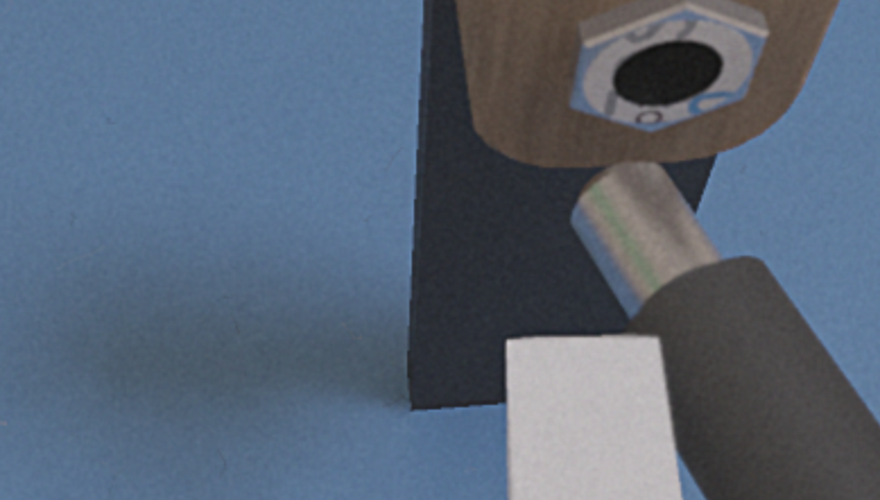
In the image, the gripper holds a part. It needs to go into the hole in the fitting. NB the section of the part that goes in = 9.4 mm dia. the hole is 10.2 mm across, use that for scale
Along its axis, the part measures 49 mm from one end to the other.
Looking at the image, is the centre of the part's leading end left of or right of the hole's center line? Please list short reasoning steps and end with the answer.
Tip at (610, 187), hole at (667, 74)
Gap along the axis ≈ 9.0 mm
Pushed straight in, it lands at (594, 105)
Its miss has a component of 78.6 px left
Scale that way ≈ 11.02 px/mm
Offset = 78.6 / 11.02 = 7.1 mm
=> Left
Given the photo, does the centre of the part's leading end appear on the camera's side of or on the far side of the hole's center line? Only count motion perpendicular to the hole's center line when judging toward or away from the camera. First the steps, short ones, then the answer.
Tip at (610, 187), hole at (667, 74)
Gap along the axis ≈ 9.0 mm
Pushed straight in, it lands at (594, 105)
Its miss has a component of 14.5 px away from the camera
Scale that way ≈ 6.2 px/mm
Offset = 14.5 / 6.2 = 2.3 mm
=> Far side
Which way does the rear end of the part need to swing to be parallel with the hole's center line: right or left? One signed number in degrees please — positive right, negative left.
-19
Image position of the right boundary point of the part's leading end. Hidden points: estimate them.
(642, 169)
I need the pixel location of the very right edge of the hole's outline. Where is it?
(723, 61)
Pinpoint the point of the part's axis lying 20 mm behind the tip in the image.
(731, 371)
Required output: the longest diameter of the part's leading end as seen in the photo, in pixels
74
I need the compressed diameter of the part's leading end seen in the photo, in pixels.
35
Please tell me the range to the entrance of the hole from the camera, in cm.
12.6 cm
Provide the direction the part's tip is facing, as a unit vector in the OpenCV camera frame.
[-0.42, -0.71, 0.57]
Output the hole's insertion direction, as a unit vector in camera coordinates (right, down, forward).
[-0.10, -0.81, 0.58]
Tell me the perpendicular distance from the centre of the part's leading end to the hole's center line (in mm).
7.5
